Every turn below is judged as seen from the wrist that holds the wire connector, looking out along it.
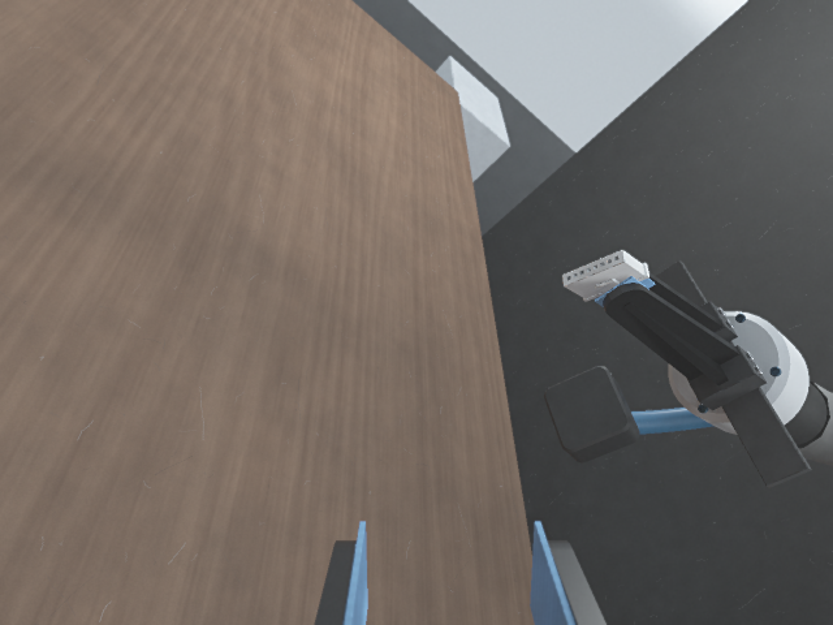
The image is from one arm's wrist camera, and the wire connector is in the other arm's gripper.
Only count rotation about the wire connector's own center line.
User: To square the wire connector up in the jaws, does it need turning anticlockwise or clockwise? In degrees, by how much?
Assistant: clockwise, 16°

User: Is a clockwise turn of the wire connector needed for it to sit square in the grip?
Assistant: yes

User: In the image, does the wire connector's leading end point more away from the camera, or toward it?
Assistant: toward
